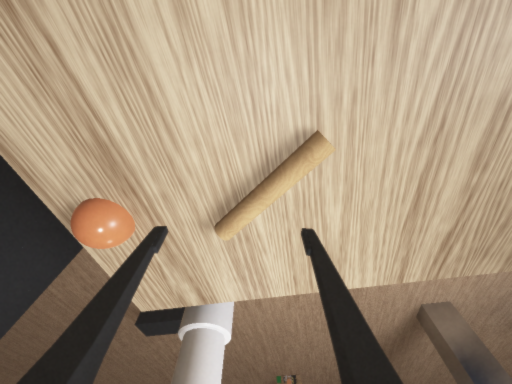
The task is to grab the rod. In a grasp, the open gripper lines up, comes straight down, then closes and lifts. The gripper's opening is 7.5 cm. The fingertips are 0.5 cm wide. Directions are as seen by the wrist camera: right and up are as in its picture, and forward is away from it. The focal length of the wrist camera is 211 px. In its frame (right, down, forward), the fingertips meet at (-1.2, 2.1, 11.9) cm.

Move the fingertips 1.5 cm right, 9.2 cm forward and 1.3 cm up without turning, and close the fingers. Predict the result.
It slips out of the fingers as they lift.
